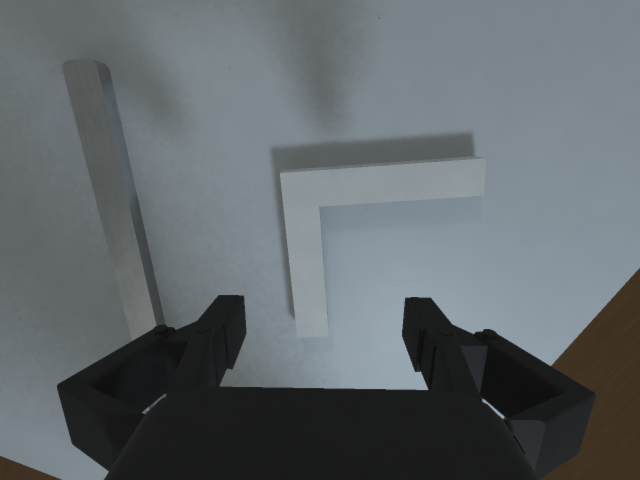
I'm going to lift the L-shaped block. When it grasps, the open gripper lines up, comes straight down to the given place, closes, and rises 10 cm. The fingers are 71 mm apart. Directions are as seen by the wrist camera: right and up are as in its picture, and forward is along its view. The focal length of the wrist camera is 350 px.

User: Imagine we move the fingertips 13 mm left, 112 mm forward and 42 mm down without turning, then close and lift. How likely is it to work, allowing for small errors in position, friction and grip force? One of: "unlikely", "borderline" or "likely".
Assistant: borderline

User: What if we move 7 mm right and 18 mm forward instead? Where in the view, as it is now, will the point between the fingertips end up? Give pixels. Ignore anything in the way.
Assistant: (336, 307)

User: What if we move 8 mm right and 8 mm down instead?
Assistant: (342, 334)

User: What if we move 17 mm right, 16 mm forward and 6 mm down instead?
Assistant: (358, 320)

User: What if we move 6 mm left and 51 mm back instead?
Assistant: (307, 351)
